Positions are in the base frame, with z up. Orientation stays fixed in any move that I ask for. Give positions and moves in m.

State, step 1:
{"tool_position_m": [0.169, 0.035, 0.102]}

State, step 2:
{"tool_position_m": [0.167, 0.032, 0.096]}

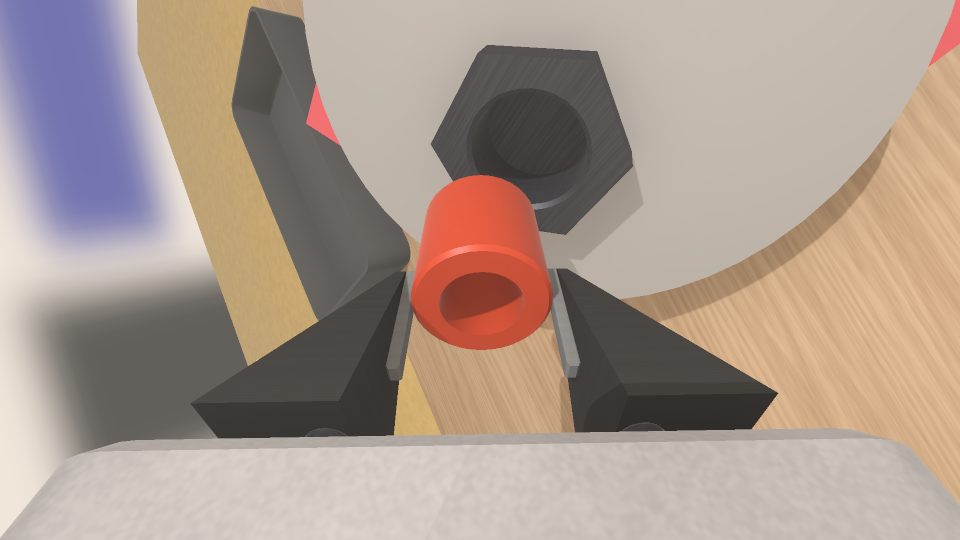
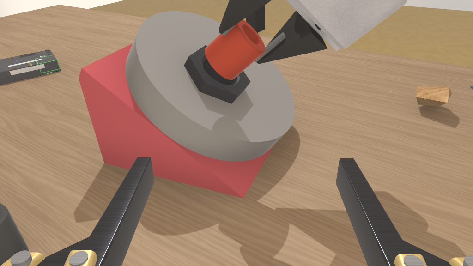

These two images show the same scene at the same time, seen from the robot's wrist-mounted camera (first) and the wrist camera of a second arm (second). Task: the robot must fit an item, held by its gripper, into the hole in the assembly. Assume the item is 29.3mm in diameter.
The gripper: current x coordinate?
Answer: 0.167
